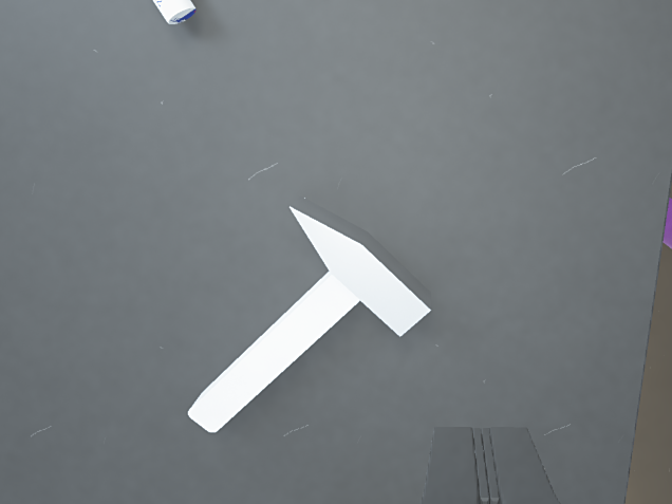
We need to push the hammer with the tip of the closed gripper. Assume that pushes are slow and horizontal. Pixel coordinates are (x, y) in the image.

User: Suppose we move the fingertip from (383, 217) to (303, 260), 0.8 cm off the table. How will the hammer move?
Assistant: It slides, and turns counterclockwise by about 45° (seen from above).
